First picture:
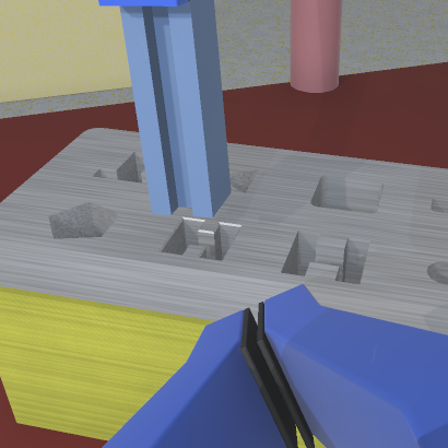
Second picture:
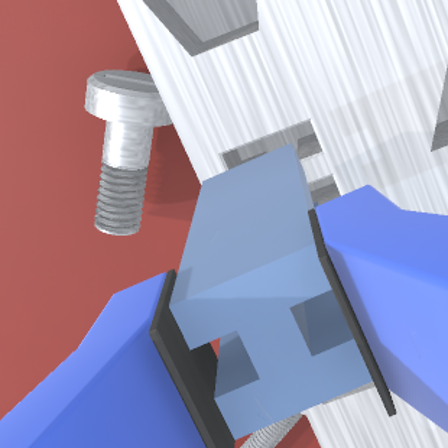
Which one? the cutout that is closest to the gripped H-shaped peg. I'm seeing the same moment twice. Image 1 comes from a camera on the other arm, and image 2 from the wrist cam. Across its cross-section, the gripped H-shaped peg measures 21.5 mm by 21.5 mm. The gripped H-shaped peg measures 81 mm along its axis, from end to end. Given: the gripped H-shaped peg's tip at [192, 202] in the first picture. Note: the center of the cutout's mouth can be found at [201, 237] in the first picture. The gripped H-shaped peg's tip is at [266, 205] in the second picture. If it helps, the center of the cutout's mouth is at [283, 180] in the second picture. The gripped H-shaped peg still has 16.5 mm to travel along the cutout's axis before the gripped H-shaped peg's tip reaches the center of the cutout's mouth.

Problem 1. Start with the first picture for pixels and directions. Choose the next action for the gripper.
Tilt the gripped H-shaped peg's rear end 7.0° nearer to the camera, pivoting on its leading end. Move the gripped H-shaped peg 2 mm to the right and 3 mm further from the camera. Then push it straight in.
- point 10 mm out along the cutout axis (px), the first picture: [199, 214]
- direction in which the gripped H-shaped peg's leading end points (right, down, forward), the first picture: [0.02, 0.87, 0.49]
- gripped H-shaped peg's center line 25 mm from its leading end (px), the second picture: [268, 234]
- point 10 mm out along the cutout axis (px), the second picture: [282, 194]
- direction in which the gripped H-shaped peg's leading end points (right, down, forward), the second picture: [-0.07, -0.20, 0.98]
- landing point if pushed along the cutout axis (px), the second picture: [270, 182]
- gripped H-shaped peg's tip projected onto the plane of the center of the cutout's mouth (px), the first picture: [196, 242]
